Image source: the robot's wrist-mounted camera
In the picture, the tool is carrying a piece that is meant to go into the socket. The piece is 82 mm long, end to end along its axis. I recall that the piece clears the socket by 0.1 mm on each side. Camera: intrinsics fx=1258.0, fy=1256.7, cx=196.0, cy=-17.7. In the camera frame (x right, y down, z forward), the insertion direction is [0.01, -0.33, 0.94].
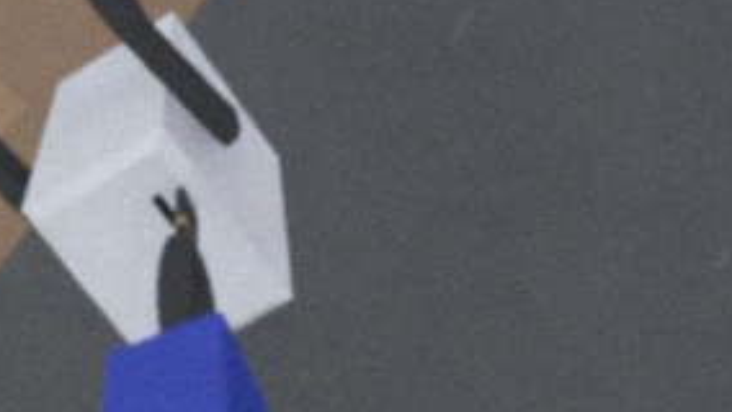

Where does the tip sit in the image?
[186, 201]
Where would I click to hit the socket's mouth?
[166, 210]
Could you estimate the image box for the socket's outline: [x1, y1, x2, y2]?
[150, 193, 181, 227]
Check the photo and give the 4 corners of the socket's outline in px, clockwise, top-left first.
[150, 198], [159, 193], [181, 221], [172, 227]
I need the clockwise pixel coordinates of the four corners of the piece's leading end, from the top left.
[175, 187], [183, 184], [197, 215], [189, 218]
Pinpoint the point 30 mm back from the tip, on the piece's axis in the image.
[188, 346]
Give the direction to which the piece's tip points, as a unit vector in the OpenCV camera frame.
[-0.01, -0.28, 0.96]
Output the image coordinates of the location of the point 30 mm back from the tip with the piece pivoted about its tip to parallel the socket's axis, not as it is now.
[179, 359]
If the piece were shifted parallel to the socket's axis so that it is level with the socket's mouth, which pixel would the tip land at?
[186, 198]
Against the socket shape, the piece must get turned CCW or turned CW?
CCW
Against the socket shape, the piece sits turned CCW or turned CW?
CW
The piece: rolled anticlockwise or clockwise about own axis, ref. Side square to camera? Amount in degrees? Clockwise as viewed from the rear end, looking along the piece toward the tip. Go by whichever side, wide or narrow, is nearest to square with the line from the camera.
anticlockwise, 22°
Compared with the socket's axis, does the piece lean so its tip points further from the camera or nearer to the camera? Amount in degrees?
further, 3°
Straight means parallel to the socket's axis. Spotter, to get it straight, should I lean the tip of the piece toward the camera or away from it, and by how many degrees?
Toward the camera, 3°
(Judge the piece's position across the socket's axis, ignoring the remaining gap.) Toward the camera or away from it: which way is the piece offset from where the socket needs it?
Toward
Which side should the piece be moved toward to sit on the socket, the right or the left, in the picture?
left
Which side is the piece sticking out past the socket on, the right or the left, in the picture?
right
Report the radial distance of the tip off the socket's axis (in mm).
3.0 mm
